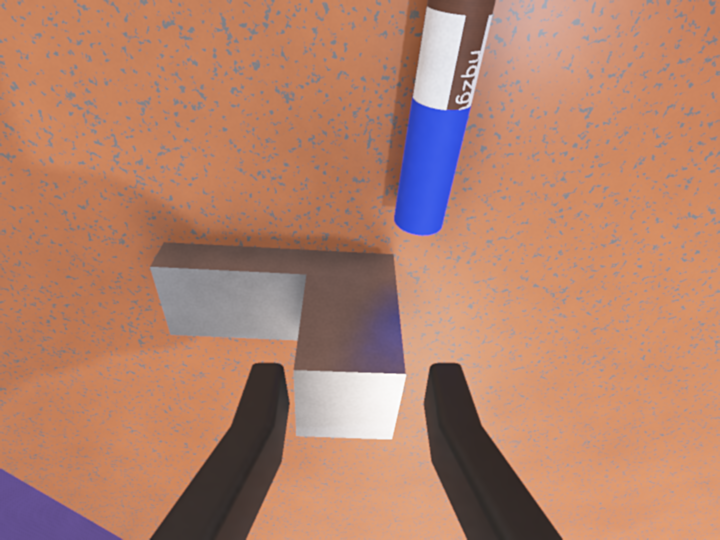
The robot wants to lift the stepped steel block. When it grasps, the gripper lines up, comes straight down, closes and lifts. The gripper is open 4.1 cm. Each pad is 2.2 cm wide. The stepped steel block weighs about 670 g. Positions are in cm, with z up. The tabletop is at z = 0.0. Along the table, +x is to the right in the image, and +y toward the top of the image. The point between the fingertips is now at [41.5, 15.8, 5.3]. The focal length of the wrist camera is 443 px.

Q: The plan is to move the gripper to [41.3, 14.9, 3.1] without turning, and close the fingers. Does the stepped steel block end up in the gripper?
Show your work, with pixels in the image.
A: Open fingertips: [294, 349] and [413, 349]
Their height above the table: 3.1 cm
Way in: clear.
The fingers overlap it by 2.3 cm from their tips.
Width at the pads: 3.1 cm
Once gripped, the pads press on it head-on.
Weight: about 670 g
Center of mass: [312, 324], 1.3 cm horizontally from the middle of where it's gripped
The pads can hold that.
Answer: Yes.
